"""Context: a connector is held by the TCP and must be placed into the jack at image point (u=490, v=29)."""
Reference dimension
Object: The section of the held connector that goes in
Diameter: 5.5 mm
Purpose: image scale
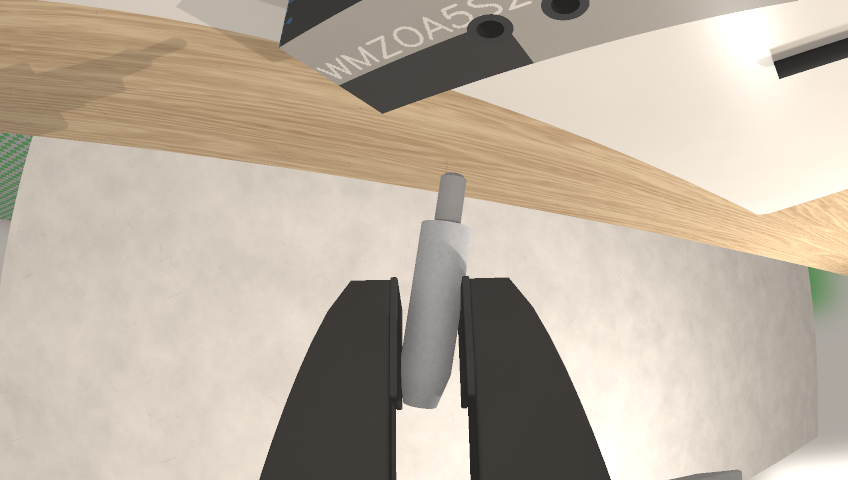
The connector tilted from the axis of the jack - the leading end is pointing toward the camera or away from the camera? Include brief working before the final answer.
If it were straight, the connector would be seen about 67° from end-on
It's seen about 73° from end-on
Its tail end leans 73 - 67 = 6° away from the camera, so its leading end points toward the camera
Final answer: toward
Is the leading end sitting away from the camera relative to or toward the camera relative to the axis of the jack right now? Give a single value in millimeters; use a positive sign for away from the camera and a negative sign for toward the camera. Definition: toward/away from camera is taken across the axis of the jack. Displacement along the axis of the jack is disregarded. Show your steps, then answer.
Leading end at [454, 175], jack at [490, 29]
Gap along the axis ≈ 29.4 mm
Pushed straight in, it lands at [451, 62]
Its miss has a component of 31.1 px away from the camera
Scale that way ≈ 2.69 px/mm
Offset = 31.1 / 2.69 = 11.6 mm
Final answer: 11.6
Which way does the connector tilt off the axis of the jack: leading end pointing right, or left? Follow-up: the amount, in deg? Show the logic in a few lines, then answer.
Leading end at [454, 175]
30 mm back along its center line: [433, 318]
If it were straight, that would be at [455, 319]
The difference has a component of 23.7 px left
At about 5.05 px/mm, that's 23.7 / 5.05 = 4.7 mm
Its tail end leans asin(4.7 / 30) = 9° that way, so its leading end points right
Final answer: right, 9 degrees
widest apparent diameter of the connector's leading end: 18 px
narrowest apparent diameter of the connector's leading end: 5 px
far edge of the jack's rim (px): [490, 38]
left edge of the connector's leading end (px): [445, 174]
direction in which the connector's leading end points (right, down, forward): [0.15, -0.98, 0.15]
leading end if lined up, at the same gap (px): [499, 149]
